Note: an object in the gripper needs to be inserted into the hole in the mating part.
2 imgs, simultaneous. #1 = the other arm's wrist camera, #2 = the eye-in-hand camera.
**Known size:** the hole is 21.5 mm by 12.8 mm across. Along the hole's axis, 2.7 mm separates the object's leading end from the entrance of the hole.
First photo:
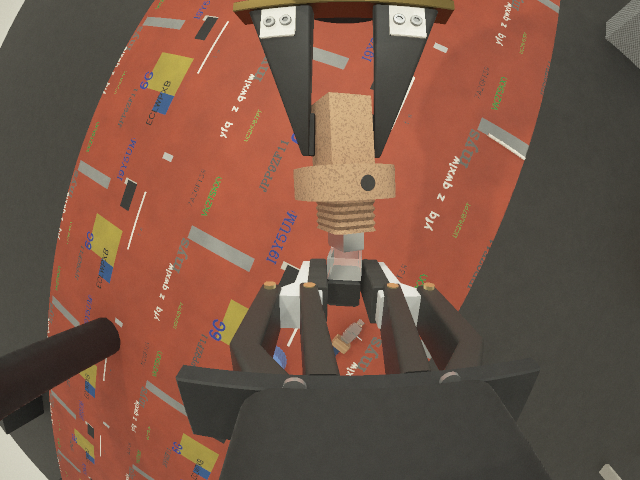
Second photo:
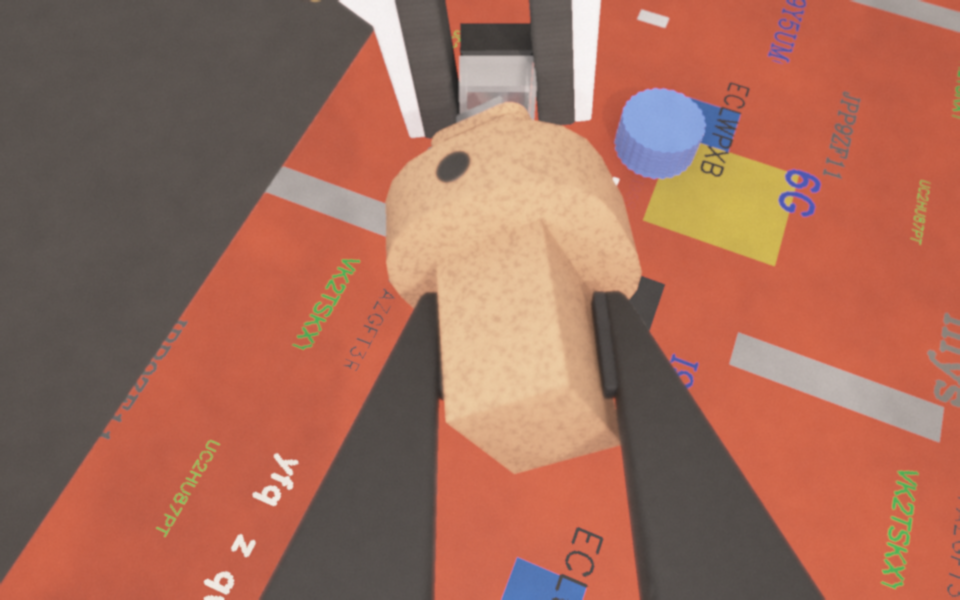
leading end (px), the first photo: (345, 247)
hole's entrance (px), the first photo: (345, 252)
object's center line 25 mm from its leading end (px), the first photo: (343, 194)
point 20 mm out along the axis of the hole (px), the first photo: (347, 210)
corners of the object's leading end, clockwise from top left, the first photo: (329, 245), (346, 243), (363, 249), (343, 252)
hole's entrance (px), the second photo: (496, 132)
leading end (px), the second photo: (497, 133)
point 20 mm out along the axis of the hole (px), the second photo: (499, 198)
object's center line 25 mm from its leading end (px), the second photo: (510, 222)
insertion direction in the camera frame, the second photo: [-0.01, -0.80, 0.60]
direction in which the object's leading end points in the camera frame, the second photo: [-0.08, -0.81, 0.57]
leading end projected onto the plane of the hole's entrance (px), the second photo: (497, 125)
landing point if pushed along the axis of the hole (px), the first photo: (345, 253)
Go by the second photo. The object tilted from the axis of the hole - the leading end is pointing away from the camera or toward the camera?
toward
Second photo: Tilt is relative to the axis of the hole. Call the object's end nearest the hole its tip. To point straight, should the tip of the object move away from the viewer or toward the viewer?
away
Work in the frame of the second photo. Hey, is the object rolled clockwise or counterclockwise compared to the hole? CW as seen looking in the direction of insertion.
counterclockwise
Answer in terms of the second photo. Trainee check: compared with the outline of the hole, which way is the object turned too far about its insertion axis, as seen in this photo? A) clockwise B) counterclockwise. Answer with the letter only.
B
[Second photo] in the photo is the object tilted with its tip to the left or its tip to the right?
left
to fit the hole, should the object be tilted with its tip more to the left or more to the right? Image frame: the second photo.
right
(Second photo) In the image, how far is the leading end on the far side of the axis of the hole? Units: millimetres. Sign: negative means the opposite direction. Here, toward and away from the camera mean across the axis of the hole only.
-2.0
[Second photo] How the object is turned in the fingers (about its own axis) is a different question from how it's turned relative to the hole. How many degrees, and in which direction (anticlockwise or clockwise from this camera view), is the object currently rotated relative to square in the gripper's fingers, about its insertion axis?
27°, anticlockwise
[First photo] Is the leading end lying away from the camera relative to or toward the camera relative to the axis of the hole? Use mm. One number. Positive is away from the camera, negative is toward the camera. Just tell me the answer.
-2.0
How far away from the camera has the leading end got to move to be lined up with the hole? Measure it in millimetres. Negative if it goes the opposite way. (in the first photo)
2.0
